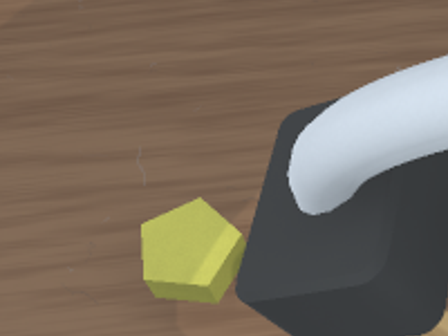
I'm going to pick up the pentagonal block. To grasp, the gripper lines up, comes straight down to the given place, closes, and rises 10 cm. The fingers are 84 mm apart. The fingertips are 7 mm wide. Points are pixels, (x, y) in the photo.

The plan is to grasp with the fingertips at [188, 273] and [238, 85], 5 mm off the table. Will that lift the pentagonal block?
No.
